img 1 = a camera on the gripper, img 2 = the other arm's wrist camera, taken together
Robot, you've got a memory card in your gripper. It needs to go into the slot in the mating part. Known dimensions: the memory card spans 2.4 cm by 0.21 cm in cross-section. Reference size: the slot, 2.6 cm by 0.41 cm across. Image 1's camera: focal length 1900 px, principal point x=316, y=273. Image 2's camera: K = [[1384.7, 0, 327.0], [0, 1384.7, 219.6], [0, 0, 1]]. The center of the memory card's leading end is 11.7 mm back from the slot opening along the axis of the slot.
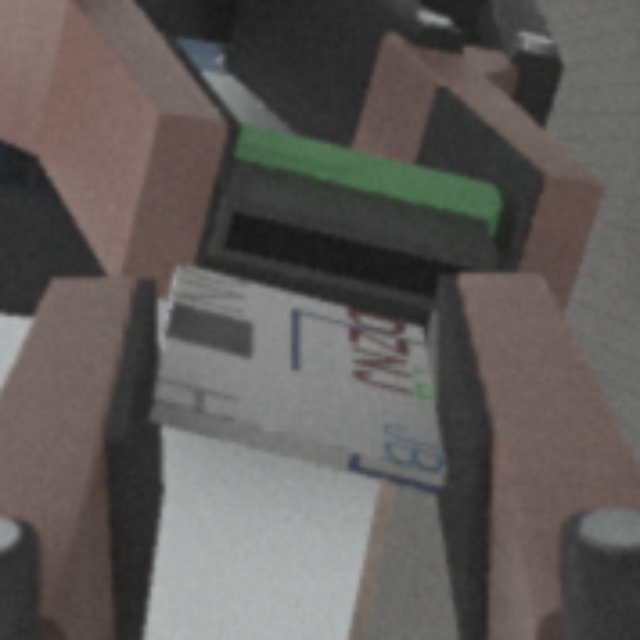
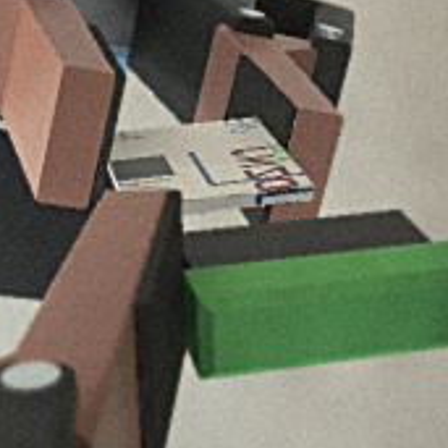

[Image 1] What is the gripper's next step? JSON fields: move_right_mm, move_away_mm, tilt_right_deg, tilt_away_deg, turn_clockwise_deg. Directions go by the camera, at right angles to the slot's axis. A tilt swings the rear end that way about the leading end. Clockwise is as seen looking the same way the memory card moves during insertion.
{"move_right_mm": 5.7, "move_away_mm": 0.0, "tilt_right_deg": 0, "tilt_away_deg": 0, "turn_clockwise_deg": -1}
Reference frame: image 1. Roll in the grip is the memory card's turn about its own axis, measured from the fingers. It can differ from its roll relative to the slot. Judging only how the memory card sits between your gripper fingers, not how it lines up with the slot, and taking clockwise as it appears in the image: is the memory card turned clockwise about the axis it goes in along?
Yes
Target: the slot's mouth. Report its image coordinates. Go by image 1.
x=353, y=260
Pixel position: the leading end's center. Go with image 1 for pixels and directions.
x=297, y=305
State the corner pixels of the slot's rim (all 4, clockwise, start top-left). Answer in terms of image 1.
x=232, y=210, x=483, y=271, x=472, y=308, x=223, y=248
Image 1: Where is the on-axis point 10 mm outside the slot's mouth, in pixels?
x=357, y=295
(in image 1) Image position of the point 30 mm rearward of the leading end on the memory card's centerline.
x=298, y=437
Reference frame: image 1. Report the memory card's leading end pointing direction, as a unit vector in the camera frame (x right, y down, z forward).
[-0.01, -0.34, 0.94]
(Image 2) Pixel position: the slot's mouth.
x=288, y=244
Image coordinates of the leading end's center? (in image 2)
x=224, y=203
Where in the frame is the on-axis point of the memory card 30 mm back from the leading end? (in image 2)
x=179, y=135
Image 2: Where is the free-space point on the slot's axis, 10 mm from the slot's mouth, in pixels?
x=268, y=216
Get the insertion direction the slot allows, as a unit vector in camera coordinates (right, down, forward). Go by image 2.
[0.28, 0.35, -0.89]
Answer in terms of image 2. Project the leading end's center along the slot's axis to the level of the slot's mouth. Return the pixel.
x=245, y=236
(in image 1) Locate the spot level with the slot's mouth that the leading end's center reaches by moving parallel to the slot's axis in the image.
x=297, y=263
